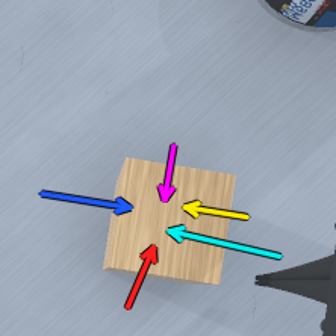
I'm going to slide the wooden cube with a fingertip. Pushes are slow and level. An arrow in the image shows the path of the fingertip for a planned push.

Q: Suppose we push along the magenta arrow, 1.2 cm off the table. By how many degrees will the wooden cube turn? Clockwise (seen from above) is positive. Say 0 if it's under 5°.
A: 0
